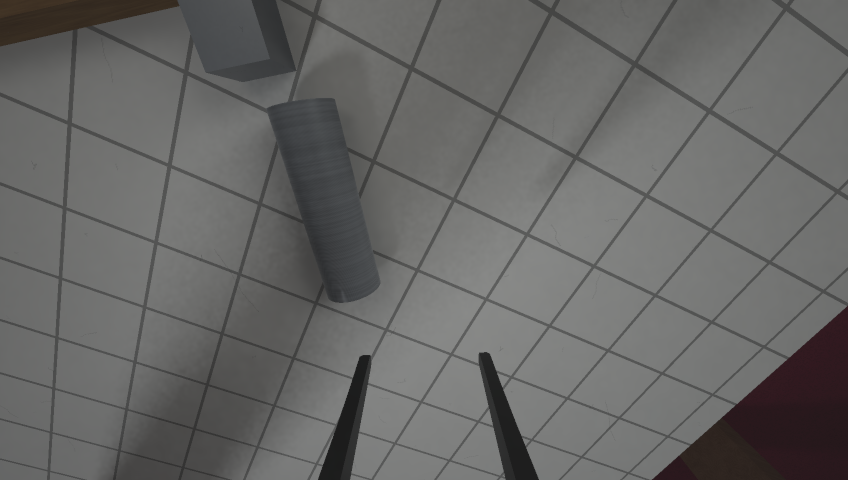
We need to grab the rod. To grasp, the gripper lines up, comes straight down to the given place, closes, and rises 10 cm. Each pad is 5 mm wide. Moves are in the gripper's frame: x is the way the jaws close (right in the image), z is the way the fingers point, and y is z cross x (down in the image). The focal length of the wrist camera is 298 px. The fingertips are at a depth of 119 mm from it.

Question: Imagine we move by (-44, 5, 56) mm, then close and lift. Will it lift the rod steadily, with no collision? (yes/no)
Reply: no

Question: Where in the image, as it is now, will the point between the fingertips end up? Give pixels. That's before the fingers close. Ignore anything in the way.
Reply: (347, 296)

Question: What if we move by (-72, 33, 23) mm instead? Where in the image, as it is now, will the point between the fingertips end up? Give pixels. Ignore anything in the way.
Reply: (284, 379)
